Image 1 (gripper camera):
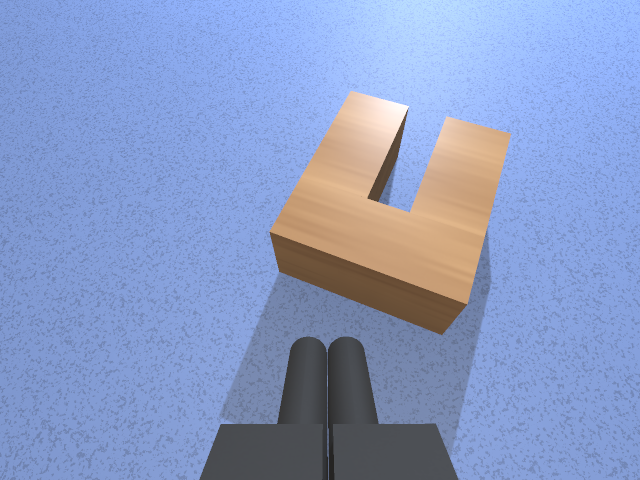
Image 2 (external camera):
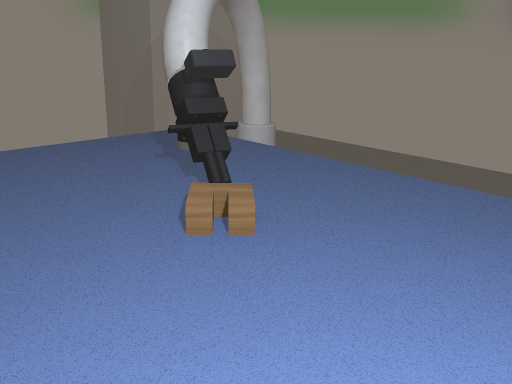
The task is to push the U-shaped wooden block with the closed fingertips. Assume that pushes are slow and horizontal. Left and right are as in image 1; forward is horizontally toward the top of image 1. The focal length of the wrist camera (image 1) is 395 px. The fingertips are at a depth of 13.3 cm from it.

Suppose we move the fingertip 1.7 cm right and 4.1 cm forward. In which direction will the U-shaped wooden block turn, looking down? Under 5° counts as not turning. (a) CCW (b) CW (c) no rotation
c

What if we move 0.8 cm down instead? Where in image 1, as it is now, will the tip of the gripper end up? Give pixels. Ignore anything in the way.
(327, 373)

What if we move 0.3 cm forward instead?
(327, 359)
